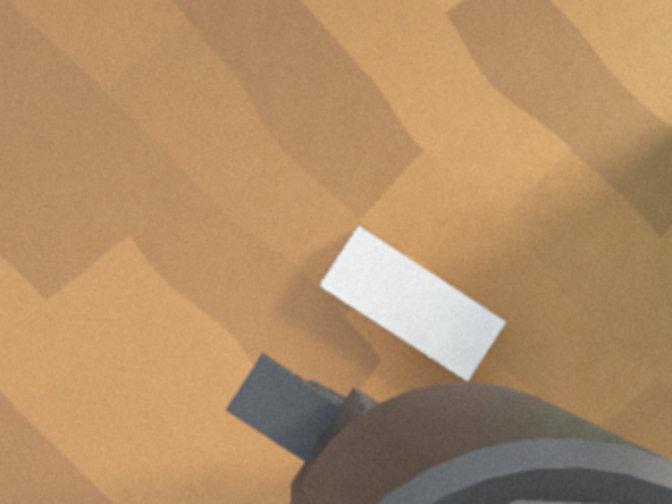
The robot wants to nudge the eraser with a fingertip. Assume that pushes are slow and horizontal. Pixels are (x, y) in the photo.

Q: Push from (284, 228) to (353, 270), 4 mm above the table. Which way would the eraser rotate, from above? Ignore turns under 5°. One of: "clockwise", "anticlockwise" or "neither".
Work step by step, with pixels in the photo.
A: In the photo, it goes mostly right.
The center of mass is at (411, 303).
The push's line passes through the center of mass.
Pushing right, through the center of mass, slides it with almost no turn.
Answer: neither
